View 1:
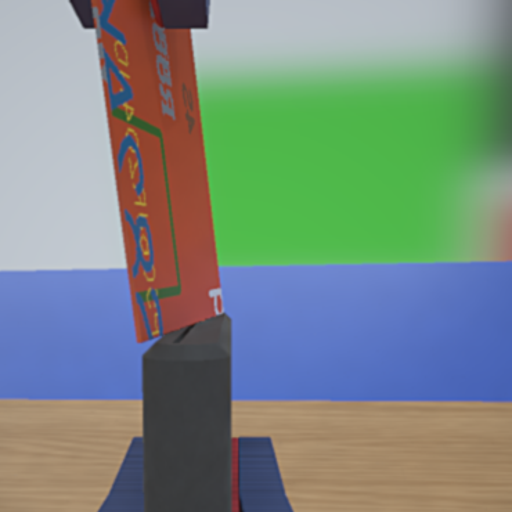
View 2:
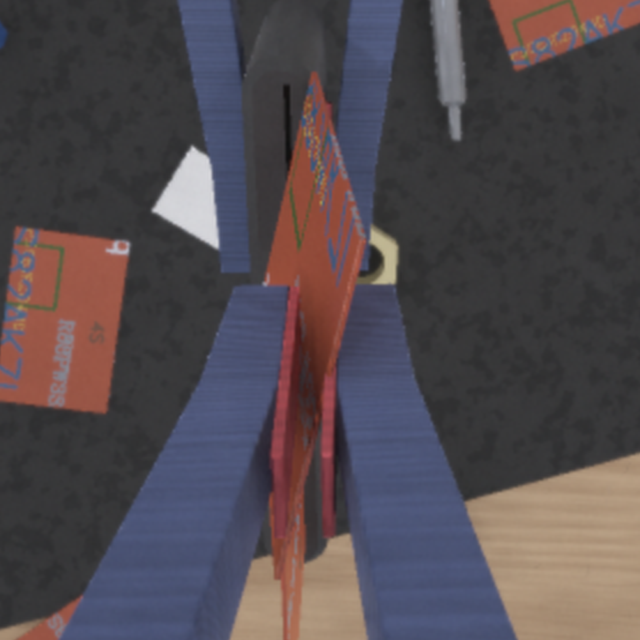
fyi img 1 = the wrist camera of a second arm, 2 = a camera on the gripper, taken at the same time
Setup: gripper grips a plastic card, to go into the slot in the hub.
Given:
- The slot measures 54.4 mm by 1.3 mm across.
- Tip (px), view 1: (188, 325)
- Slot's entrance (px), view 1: (186, 331)
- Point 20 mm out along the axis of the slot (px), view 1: (185, 235)
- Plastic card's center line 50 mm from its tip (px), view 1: (157, 73)
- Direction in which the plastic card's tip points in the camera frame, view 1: [0.11, 0.99, 0.12]
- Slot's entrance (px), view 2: (290, 207)
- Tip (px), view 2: (286, 193)
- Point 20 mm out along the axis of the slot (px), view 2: (284, 247)
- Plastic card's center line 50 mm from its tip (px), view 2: (301, 300)
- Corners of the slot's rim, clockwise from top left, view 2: (283, 88), (289, 88), (297, 316), (291, 316)
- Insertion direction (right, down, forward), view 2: [-0.05, -0.34, 0.94]
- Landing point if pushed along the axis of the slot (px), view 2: (286, 190)
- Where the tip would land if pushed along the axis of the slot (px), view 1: (188, 332)

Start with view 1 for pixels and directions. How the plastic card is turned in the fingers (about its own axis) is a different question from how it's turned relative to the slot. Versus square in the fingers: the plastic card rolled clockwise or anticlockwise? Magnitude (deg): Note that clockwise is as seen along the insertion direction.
Clockwise, 14°

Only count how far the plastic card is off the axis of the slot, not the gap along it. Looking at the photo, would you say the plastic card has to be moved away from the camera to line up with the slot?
Yes

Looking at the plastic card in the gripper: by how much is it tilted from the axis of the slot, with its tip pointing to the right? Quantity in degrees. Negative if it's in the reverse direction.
7

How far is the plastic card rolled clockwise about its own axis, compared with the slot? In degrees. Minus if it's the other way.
14

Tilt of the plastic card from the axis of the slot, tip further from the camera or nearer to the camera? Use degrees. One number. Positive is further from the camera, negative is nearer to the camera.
1

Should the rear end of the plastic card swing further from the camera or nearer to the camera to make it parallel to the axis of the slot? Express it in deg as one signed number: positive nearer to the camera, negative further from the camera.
-1
